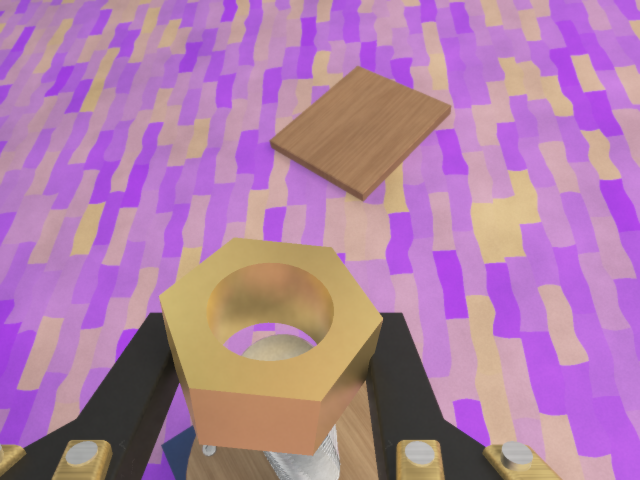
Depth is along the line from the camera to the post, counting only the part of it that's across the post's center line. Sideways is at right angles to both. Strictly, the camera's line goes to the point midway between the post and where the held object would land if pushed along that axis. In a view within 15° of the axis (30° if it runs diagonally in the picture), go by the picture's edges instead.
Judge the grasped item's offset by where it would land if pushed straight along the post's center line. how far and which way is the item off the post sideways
1.1 mm left

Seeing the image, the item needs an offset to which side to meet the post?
The right

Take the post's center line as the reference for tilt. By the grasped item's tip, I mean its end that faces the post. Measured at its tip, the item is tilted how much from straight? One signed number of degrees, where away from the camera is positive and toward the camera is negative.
-8°

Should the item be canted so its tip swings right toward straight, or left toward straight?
Right

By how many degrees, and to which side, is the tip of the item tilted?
12° to the left
